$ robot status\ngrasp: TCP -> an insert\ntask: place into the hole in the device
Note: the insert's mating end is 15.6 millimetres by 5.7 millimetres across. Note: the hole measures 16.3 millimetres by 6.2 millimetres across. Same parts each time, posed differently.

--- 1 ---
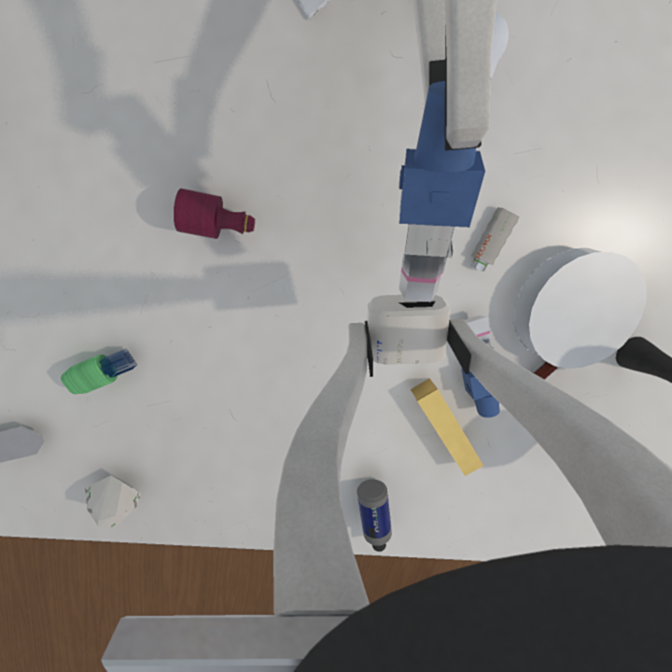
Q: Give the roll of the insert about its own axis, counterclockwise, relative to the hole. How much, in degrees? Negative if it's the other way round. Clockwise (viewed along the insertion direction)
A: -9
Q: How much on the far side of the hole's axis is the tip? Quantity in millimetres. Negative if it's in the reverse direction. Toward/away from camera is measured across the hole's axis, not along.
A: -4.0
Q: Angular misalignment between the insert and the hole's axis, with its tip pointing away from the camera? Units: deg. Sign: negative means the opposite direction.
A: 20
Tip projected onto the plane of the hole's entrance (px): [417, 308]

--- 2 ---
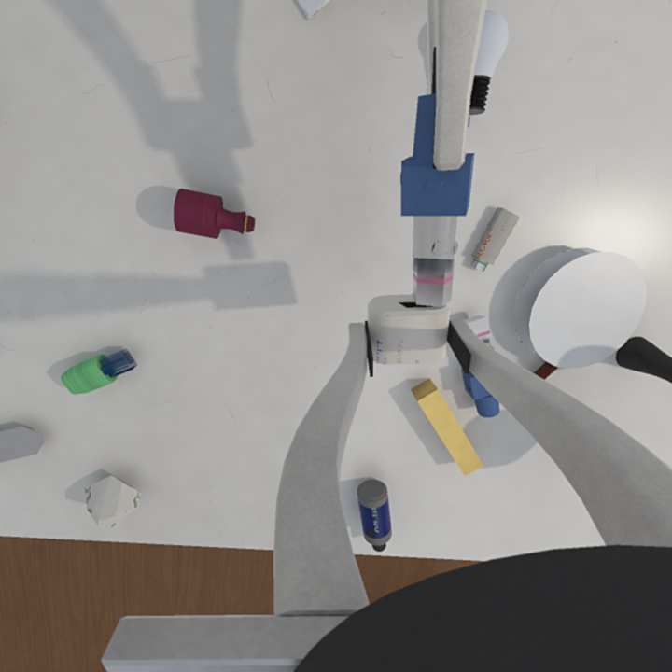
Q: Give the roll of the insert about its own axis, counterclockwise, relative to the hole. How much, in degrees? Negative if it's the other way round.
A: -21
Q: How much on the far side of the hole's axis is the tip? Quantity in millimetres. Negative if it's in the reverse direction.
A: -2.1
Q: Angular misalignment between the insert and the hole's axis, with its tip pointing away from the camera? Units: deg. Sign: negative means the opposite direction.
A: 3
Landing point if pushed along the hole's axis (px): [429, 307]
